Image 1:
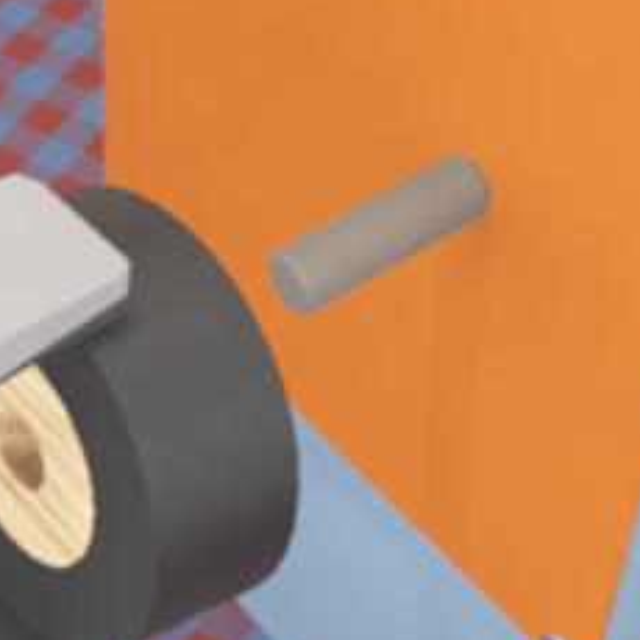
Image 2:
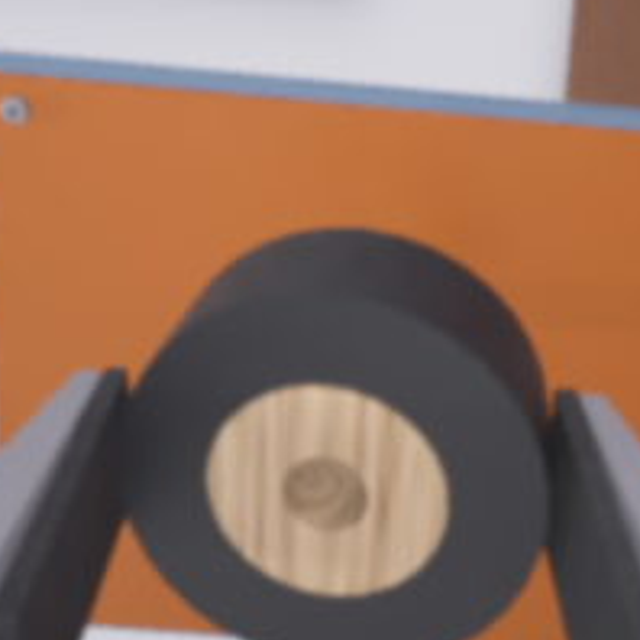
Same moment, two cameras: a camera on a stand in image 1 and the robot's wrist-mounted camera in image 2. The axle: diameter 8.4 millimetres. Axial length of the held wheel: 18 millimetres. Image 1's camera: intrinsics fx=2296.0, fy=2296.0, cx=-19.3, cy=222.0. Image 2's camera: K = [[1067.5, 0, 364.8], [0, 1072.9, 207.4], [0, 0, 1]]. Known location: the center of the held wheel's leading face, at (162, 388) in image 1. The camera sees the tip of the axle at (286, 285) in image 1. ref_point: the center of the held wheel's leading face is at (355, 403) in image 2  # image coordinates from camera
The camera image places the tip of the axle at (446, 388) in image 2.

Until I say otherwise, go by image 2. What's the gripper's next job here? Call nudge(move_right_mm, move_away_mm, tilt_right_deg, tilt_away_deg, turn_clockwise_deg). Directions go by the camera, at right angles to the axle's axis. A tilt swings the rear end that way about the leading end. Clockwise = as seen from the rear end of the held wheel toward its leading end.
nudge(11.9, 15.3, 9, 1, 0)
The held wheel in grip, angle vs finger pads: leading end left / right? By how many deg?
Right, 9 degrees
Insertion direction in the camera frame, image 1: [0.83, -0.43, 0.36]
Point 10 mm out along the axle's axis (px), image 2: (451, 425)
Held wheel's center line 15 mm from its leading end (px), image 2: (331, 477)
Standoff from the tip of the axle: 28 mm
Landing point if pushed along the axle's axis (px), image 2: (358, 298)
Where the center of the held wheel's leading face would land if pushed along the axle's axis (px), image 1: (371, 269)
